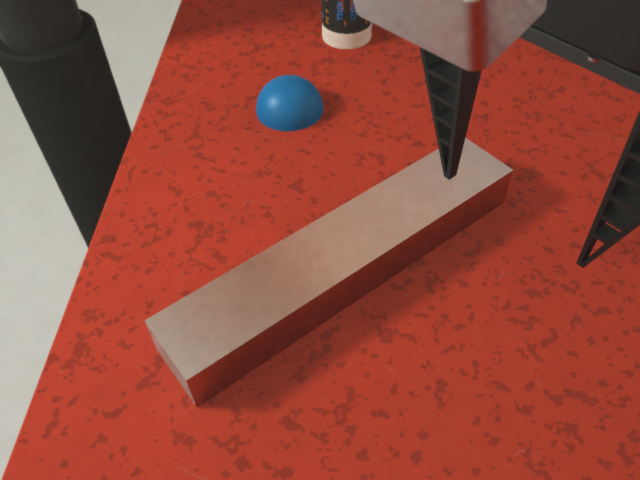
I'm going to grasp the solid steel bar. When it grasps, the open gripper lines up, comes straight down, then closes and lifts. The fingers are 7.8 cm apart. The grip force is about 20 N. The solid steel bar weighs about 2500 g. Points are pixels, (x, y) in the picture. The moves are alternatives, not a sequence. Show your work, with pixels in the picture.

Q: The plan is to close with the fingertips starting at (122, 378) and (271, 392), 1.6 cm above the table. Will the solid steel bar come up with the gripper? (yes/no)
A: Way in: clear.
The fingers overlap it by 1.3 cm from their tips.
They meet a corner or a slope.
That's too steep for friction to hold.
Answer: no

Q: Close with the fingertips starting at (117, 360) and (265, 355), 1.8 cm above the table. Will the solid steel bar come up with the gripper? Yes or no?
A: Way in: clear.
The fingers overlap it by 1.2 cm from their tips.
They meet a corner or a slope.
That's too steep for friction to hold.
Answer: No
